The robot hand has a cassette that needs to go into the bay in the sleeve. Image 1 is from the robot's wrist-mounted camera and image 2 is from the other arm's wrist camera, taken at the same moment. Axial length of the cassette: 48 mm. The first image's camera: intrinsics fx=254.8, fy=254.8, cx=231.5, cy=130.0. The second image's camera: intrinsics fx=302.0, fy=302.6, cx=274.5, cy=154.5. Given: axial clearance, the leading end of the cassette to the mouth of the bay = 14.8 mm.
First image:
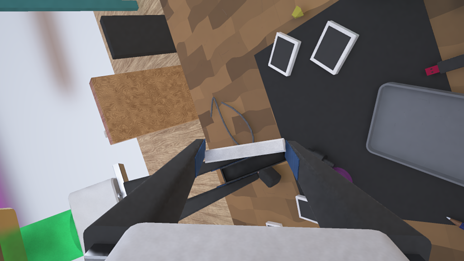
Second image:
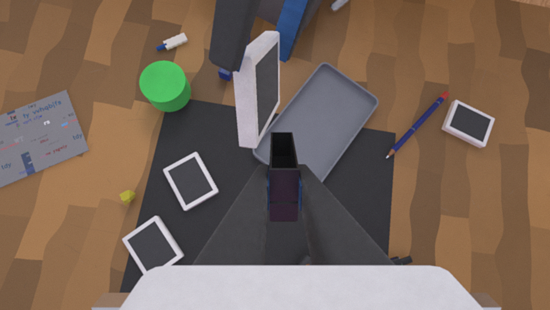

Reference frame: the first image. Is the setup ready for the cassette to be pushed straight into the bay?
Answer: Not yet. Tilt the cassette's back end 11° right and 3° up in the image, pivoting on its leading end. Roll it 13° counterclockwise, as seen from its back end. Shift the cassette 3.1 mm right and 12.4 mm down in the image. Then guide it straight in.
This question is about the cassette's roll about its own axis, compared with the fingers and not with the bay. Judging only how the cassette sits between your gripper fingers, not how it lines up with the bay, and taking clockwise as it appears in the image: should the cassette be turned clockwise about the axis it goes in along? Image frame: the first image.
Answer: Yes
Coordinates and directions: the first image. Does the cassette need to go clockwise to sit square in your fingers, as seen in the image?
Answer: Yes
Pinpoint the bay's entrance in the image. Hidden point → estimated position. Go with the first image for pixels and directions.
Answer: (254, 164)
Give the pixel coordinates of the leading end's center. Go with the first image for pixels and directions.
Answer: (252, 150)
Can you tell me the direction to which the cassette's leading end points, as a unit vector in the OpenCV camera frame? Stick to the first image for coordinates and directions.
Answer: [0.22, 0.06, 0.97]
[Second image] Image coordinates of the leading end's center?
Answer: (262, 123)
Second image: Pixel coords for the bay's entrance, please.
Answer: (282, 147)
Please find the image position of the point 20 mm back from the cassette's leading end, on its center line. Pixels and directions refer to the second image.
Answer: (260, 92)
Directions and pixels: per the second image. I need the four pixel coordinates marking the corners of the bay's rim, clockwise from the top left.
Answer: (272, 132), (290, 132), (296, 168), (271, 168)
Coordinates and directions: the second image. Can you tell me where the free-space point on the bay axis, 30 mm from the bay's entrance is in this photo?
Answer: (283, 99)
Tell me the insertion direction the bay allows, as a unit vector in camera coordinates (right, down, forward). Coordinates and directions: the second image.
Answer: [0.00, 0.93, 0.36]
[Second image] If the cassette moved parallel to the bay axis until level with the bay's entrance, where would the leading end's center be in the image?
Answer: (262, 146)
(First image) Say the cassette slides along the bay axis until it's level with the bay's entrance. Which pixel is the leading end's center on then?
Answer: (251, 151)
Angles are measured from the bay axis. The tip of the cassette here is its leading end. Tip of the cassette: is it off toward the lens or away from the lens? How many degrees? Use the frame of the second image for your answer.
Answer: Away from the lens, 11°
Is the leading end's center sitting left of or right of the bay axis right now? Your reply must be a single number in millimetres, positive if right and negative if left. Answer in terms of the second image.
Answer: -12.6
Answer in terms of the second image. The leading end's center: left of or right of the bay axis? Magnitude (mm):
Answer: 12.6 mm left
